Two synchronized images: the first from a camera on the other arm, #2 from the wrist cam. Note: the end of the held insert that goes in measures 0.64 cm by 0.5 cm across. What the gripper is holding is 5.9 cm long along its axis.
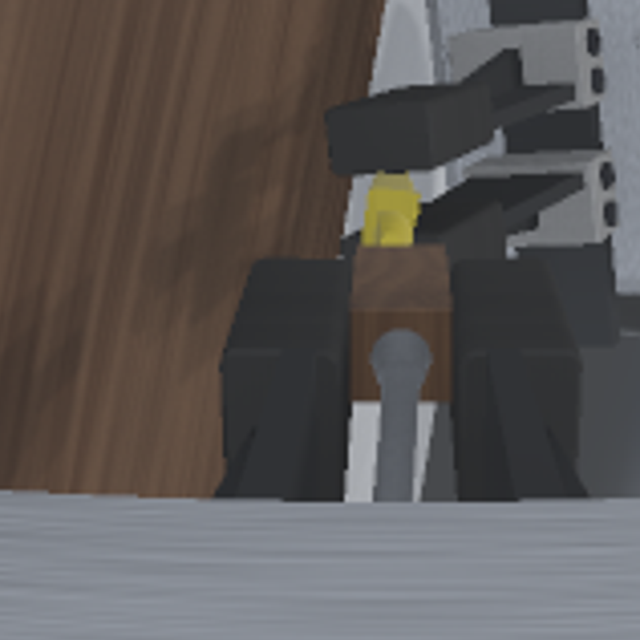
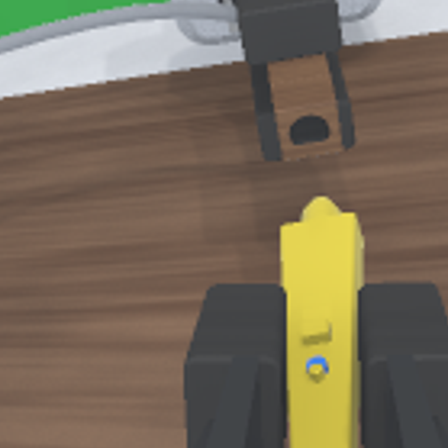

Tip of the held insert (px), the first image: [387, 242]
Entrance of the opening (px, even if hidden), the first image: [401, 285]
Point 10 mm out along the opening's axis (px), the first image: [401, 260]
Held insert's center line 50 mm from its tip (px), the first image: [390, 187]
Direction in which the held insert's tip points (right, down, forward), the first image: [0.00, 0.06, -1.00]
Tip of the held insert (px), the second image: [321, 204]
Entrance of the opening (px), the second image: [309, 132]
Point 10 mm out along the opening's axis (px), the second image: [315, 164]
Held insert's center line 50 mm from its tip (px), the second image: [323, 438]
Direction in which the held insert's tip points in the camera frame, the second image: [0.01, -0.54, 0.84]
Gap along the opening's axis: 1.87 cm
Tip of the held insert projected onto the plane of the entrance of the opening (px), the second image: [309, 141]
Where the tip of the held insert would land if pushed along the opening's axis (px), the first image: [386, 287]
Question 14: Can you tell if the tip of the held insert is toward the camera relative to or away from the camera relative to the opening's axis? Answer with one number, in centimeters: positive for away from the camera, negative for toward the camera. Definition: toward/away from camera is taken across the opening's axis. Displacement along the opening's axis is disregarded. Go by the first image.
0.03
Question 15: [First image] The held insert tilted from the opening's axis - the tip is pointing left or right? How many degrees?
0°
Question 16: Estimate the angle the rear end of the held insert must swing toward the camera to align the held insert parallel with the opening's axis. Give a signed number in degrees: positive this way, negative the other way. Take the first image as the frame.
6
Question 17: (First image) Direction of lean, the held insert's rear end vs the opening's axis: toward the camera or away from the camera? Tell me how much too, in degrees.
Away, 6°
